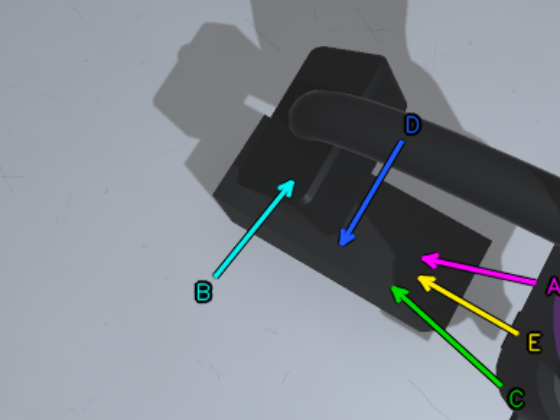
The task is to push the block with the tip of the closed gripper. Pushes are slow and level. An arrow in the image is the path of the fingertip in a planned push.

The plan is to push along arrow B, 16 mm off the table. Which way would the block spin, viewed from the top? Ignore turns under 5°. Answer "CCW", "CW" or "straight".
CW
